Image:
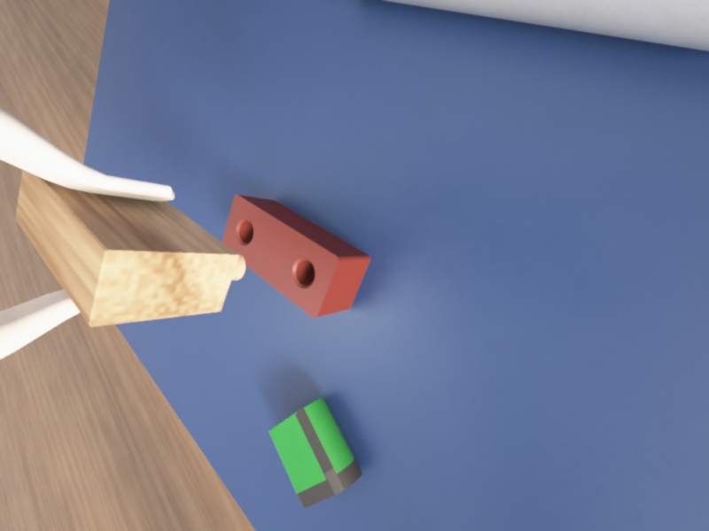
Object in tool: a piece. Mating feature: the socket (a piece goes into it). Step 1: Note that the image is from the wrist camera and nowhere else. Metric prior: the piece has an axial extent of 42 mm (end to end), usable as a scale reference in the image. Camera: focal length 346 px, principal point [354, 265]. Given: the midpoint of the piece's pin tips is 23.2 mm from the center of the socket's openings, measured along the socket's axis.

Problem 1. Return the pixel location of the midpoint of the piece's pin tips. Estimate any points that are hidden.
[207, 242]
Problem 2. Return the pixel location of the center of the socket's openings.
[272, 251]
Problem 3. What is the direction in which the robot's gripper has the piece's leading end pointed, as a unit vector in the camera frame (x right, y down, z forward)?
[0.55, 0.01, 0.84]
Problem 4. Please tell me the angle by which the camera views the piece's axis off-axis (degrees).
56
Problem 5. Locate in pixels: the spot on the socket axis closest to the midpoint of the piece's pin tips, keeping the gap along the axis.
[219, 251]
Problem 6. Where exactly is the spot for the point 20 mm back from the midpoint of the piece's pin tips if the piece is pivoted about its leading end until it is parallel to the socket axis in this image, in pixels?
[145, 241]
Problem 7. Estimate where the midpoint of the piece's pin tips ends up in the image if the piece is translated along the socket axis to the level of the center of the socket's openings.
[260, 243]
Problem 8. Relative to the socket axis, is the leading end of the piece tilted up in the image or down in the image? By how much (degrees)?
3° down
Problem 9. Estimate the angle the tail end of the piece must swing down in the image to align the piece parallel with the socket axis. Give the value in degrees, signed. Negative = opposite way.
3
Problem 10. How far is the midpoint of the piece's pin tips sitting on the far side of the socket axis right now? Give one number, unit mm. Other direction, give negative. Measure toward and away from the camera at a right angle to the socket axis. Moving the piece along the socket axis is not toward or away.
7.0
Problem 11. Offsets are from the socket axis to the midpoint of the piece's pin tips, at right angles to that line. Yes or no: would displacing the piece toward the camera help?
Yes
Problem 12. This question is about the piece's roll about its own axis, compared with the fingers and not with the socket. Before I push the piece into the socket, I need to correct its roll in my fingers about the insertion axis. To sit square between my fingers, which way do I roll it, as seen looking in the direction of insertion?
Counterclockwise
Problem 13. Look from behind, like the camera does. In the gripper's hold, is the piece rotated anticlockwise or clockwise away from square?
It's rotated clockwise by 24 degrees.
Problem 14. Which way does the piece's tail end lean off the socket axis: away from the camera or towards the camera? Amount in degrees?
1° towards
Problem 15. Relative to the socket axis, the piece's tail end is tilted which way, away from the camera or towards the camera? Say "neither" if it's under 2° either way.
neither
